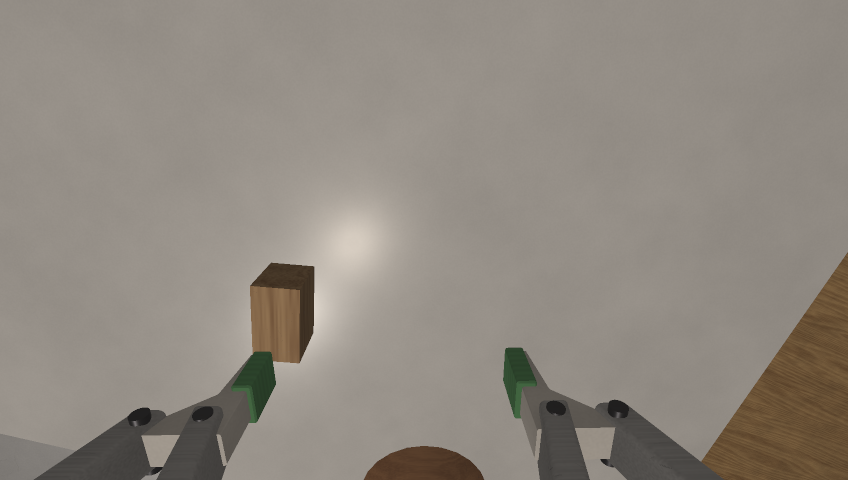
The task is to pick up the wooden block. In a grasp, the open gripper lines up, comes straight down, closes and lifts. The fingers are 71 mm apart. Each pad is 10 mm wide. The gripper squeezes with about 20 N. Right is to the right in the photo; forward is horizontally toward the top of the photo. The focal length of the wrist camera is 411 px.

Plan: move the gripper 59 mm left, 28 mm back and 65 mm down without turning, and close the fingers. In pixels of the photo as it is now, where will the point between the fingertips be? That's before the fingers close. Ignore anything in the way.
(275, 334)

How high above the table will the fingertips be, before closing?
14 mm

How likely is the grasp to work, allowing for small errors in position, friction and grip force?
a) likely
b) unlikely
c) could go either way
a

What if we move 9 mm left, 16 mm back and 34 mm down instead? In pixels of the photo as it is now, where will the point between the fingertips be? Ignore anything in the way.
(373, 347)
